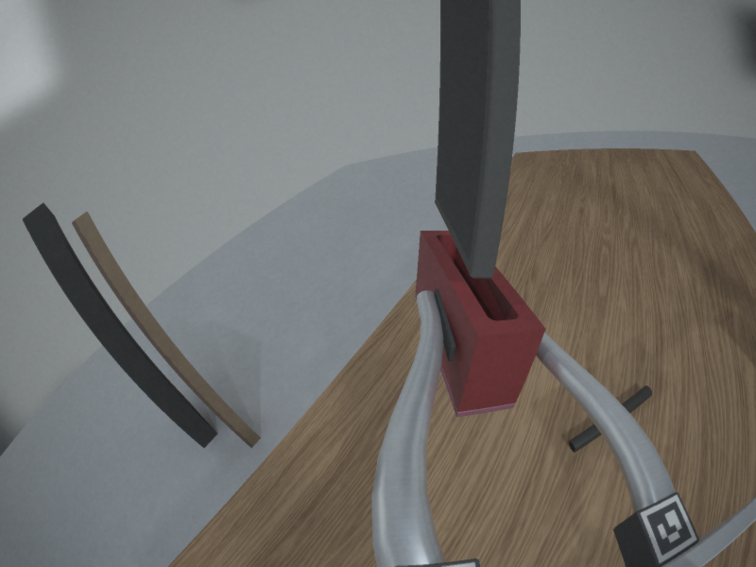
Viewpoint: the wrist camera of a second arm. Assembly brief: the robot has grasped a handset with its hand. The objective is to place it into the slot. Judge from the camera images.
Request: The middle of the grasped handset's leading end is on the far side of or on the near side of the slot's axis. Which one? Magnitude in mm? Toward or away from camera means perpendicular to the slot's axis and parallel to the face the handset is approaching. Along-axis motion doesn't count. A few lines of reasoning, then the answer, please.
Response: Leading end at [457, 234], slot at [470, 268]
Gap along the axis ≈ 13.6 mm
Pushed straight in, it lands at [454, 264]
Its miss has a component of 1.2 px to the far side
Scale that way ≈ 1.05 px/mm
Offset = 1.2 / 1.05 = 1.1 mm
Answer: Far side, 1.1 mm

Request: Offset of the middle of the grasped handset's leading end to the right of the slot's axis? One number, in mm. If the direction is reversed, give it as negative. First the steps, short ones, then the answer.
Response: Leading end at [457, 234], slot at [470, 268]
Gap along the axis ≈ 13.6 mm
Pushed straight in, it lands at [454, 264]
Its miss has a component of 16.6 px left
Scale that way ≈ 2.38 px/mm
Offset = 16.6 / 2.38 = 7.0 mm
Answer: -7.0

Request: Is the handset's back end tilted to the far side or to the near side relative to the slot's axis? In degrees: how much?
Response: Near side, 3 deg

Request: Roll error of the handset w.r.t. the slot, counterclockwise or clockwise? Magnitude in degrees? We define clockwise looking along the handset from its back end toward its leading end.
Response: Clockwise, 5 deg

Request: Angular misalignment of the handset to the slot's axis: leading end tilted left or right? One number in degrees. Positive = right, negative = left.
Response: +1
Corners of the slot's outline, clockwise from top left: [435, 235], [456, 234], [521, 318], [490, 321]
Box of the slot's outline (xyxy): [435, 234, 521, 321]
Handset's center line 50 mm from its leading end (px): [468, 107]
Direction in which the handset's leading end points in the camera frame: [0.01, 0.83, 0.55]
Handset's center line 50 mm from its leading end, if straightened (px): [469, 107]
